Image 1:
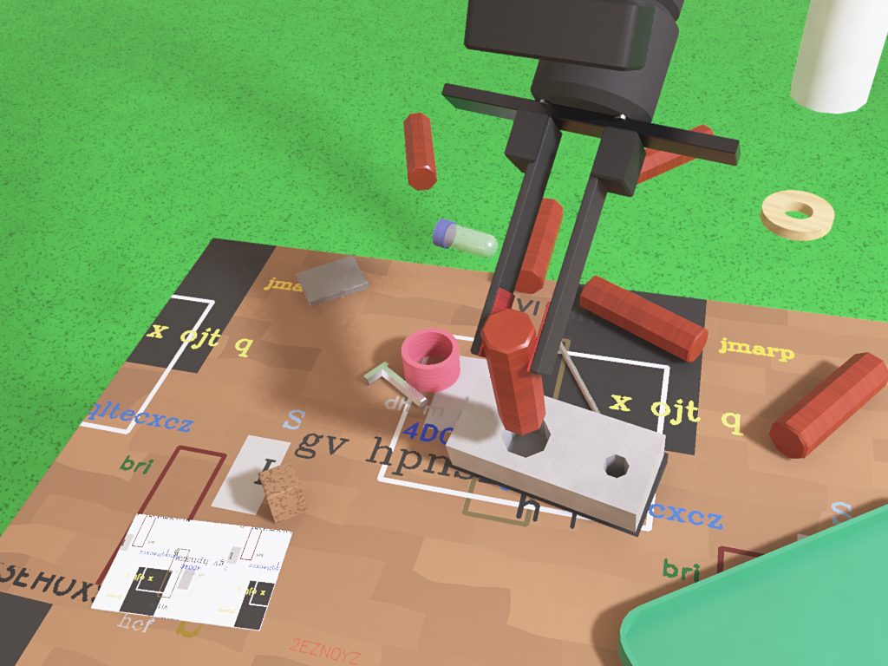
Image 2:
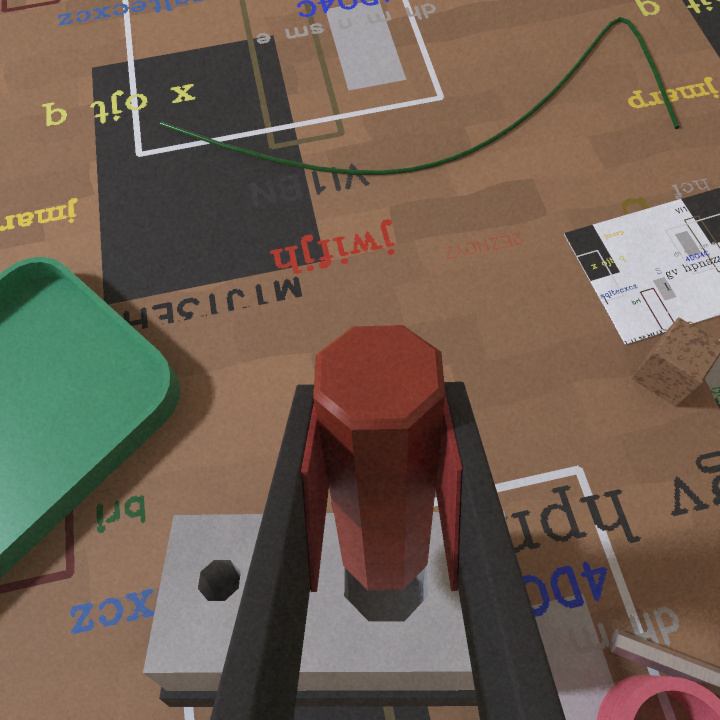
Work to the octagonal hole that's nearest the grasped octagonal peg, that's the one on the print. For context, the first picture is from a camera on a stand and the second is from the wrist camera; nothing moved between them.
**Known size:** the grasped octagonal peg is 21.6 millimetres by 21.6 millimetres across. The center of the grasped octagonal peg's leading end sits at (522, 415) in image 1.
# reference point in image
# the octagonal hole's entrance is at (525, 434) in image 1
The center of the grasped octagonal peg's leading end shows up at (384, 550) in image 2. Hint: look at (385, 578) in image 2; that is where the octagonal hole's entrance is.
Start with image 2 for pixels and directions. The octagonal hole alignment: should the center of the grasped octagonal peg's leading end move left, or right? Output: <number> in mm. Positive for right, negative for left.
0.1
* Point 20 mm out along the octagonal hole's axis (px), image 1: (522, 416)
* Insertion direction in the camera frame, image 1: [0.16, 0.55, 0.82]
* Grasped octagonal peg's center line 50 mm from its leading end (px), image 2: (381, 454)
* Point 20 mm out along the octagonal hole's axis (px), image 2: (385, 552)
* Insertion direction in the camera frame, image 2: [0.04, 0.61, 0.79]
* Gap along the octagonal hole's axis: 21.4 mm
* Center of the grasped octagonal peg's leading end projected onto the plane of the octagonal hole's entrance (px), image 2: (385, 578)
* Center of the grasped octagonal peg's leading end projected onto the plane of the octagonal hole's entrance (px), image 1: (526, 435)
